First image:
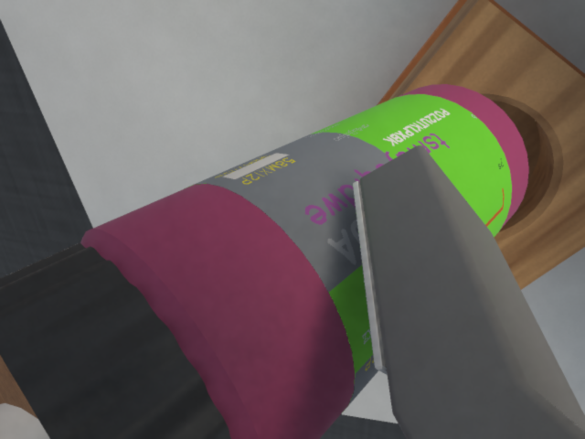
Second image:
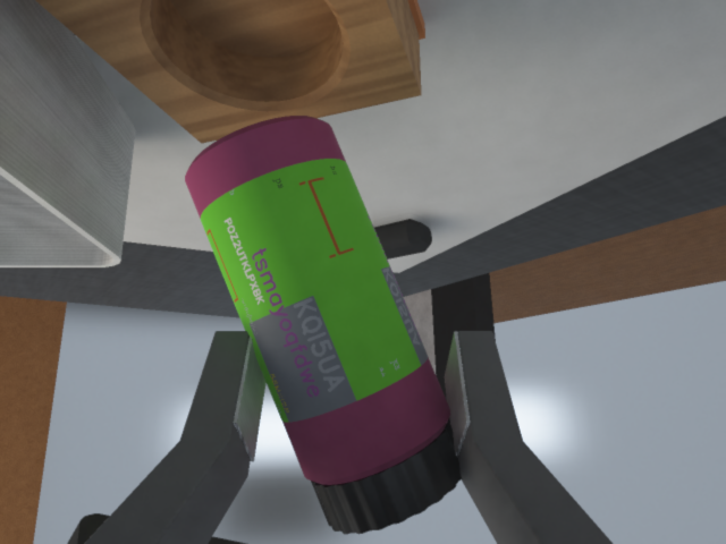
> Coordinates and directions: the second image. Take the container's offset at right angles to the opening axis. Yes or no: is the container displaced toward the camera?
No
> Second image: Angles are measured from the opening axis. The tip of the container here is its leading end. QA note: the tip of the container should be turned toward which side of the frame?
Right
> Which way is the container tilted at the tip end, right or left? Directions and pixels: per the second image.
Left
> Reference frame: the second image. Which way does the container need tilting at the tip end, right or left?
Right
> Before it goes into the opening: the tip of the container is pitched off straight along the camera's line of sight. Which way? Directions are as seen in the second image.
Toward the lens
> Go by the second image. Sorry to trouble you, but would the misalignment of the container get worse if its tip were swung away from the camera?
No
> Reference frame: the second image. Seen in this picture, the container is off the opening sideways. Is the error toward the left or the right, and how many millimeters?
Toward the right, 5 mm
